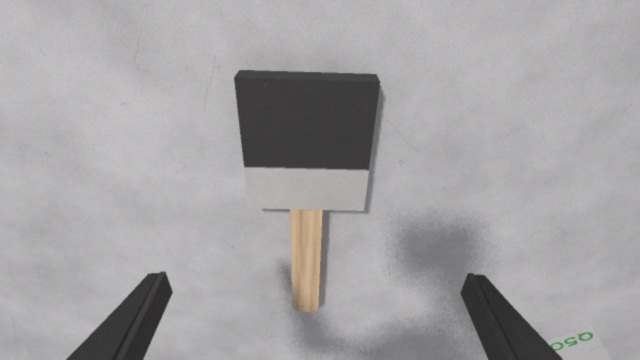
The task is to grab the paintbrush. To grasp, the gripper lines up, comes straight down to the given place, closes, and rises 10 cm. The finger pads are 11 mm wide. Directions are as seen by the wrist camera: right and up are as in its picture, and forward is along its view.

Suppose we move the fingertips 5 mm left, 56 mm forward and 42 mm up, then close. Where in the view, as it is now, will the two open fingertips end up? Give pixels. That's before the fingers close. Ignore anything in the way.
(208, 168) and (408, 169)

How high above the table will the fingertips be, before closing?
8 mm

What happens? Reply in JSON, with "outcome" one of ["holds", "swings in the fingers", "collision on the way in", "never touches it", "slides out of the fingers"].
{"outcome": "holds"}

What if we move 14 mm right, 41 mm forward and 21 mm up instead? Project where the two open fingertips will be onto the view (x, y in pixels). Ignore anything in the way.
(237, 211) and (454, 212)

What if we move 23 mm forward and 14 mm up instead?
(194, 231) and (439, 232)
